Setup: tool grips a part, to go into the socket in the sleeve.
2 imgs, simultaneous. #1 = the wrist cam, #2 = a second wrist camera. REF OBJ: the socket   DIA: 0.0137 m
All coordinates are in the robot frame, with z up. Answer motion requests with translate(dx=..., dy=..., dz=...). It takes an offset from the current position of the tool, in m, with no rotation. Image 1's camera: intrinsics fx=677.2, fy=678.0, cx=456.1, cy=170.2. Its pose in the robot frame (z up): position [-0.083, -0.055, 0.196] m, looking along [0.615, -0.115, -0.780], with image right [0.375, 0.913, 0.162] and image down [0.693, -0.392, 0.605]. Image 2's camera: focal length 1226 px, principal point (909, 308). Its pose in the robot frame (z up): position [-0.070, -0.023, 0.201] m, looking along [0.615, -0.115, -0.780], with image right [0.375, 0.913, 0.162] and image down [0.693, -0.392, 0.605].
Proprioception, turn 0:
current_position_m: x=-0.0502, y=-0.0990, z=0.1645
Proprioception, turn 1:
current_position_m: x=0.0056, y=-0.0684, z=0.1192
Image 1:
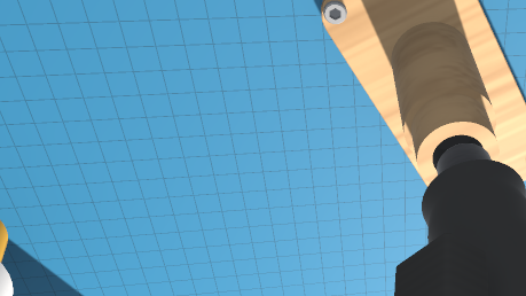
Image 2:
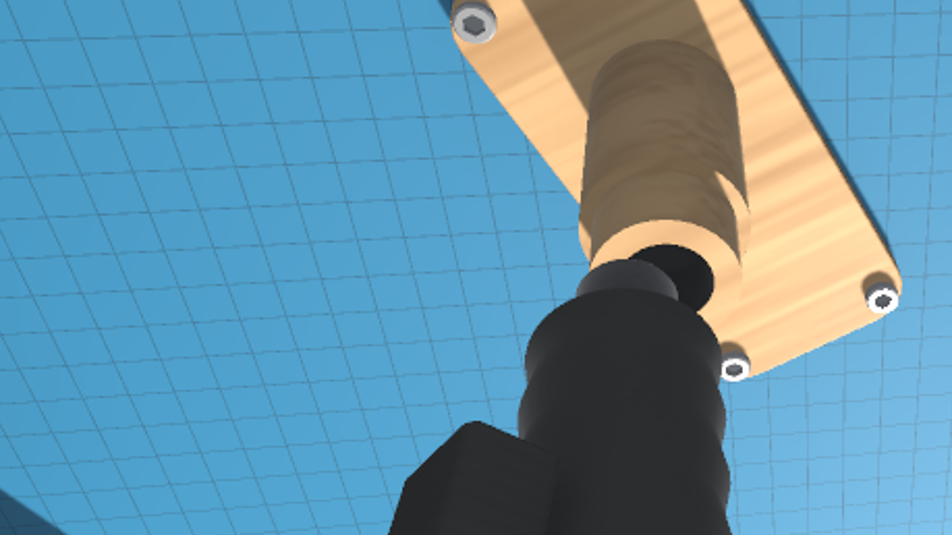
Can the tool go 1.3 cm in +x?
translate(dx=0.0130, dy=0.0000, dz=0.0000)
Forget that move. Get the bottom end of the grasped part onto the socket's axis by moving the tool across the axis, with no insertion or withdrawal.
translate(dx=0.0157, dy=-0.0034, dz=0.0000)
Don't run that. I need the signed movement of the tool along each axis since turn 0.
x=0.0558, y=0.0306, z=-0.0453
